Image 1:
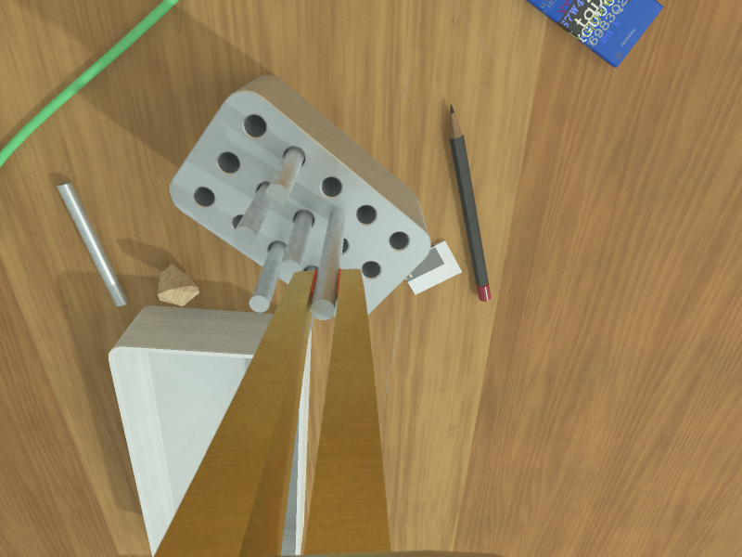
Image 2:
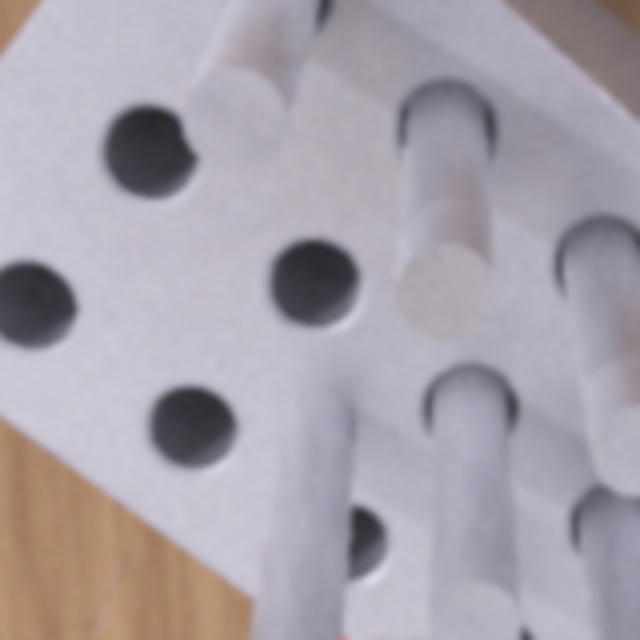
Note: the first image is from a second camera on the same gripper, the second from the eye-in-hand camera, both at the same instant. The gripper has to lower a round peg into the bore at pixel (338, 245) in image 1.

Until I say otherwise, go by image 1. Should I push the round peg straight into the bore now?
Not yet. Move the round peg 2 mm right and 14 mm farther from the camera. Then guide it straight in.
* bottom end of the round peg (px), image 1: (337, 217)
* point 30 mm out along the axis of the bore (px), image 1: (335, 277)
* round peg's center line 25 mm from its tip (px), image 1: (334, 240)
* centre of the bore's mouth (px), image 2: (315, 286)
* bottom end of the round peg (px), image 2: (318, 424)
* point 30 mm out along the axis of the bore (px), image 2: (296, 400)
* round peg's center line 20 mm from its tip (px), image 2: (310, 507)
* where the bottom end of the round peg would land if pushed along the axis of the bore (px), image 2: (318, 423)
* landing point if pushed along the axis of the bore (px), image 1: (337, 216)
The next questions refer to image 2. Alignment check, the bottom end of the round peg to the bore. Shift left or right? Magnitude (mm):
2 mm left
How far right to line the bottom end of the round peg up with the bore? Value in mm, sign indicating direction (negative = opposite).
-2
